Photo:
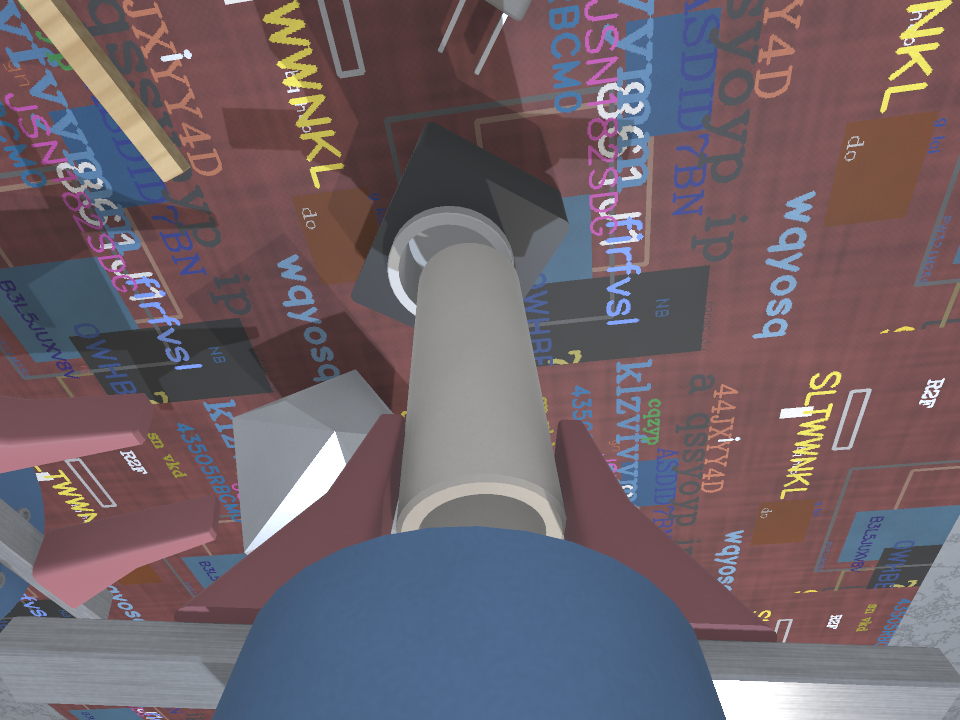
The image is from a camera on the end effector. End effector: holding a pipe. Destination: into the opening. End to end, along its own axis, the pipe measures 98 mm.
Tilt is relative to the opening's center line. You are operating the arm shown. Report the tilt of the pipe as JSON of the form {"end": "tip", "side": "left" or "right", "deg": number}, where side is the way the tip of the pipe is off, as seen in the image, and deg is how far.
{"end": "tip", "side": "left", "deg": 4}
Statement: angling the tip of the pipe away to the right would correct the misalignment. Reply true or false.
true
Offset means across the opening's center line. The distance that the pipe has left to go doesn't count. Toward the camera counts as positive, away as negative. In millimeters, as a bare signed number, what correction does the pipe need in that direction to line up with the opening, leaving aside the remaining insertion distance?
3.2
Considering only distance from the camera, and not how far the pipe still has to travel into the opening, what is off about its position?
It is too far from the camera
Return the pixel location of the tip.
(469, 289)
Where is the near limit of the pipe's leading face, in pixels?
(474, 243)
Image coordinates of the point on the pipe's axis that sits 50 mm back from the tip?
(474, 383)
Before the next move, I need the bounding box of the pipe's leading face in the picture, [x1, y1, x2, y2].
[418, 243, 518, 331]
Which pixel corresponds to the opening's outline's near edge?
(455, 225)
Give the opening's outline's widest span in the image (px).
104 px
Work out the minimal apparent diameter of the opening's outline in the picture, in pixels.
93 px
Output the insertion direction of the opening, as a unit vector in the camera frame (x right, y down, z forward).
[0.02, -0.59, 0.81]
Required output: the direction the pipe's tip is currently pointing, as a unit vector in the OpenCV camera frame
[-0.04, -0.60, 0.80]
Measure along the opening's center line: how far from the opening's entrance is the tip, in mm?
3.4 mm
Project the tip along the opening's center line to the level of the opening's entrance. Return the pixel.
(469, 284)
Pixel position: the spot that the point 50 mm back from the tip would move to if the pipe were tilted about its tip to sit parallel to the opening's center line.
(461, 381)
